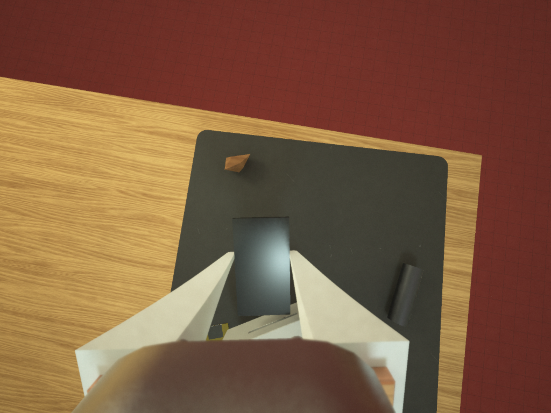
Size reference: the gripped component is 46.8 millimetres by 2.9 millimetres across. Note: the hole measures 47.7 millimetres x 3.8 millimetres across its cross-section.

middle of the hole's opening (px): (272,322)
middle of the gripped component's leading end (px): (264,314)
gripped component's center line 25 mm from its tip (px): (263,288)
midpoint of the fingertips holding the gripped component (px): (262,252)
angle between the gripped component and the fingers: 90°
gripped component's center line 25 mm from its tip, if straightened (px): (254,287)
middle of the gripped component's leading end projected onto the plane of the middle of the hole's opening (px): (268,327)
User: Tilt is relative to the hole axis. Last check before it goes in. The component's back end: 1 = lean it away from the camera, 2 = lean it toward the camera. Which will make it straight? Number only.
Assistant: 1
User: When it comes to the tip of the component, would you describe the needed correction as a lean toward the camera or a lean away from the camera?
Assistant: Toward
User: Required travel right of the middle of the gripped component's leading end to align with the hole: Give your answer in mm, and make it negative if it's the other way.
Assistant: +4.6
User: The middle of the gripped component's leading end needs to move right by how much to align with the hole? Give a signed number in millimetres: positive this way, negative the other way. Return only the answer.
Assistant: +4.6
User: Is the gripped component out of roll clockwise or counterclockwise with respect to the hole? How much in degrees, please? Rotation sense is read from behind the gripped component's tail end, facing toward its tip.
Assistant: 1° clockwise
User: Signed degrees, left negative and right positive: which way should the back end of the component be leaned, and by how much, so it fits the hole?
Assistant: -16°
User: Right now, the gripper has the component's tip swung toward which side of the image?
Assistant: Left
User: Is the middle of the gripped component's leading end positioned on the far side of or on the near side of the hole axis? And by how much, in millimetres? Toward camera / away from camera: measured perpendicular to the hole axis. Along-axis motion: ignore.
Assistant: Can't tell exactly from this view: somewhere between 12.0 mm to the near side and 1.0 mm to the near side. A closer look or another angle would help.
